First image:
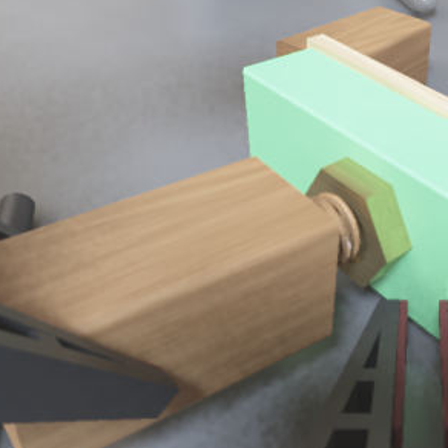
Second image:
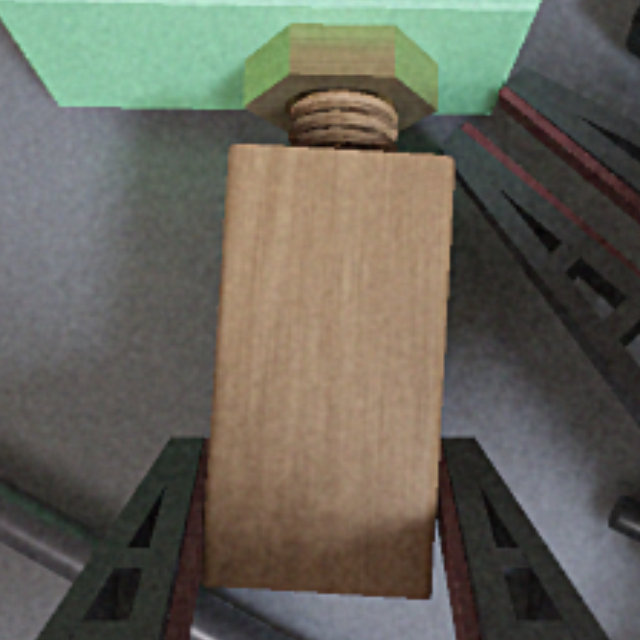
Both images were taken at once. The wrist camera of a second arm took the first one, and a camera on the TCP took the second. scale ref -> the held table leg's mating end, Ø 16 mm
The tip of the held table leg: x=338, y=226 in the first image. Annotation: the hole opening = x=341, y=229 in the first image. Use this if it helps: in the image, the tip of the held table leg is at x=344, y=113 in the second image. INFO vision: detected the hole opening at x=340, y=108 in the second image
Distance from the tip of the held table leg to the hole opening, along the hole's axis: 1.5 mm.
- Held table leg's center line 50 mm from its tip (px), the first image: x=95, y=326
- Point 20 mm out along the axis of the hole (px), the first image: x=264, y=270
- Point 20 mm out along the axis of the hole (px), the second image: x=338, y=241
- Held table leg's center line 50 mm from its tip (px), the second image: x=323, y=465
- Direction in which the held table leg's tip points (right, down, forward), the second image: [0.06, -0.95, 0.30]
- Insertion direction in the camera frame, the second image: [0.02, -0.97, 0.23]
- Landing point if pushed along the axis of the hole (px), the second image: x=344, y=103
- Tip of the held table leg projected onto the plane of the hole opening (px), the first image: x=343, y=223
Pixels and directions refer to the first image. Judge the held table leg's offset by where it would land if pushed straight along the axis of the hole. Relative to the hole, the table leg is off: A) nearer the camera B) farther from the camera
A
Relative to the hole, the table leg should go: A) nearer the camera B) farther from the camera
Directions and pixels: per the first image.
B
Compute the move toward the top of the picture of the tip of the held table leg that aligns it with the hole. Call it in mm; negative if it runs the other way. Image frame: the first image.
-1
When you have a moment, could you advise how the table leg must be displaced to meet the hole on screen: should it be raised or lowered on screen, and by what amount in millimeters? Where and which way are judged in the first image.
Lowered, 1 mm
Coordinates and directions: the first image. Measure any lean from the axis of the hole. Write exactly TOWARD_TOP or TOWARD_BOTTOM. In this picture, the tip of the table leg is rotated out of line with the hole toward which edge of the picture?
TOWARD_BOTTOM
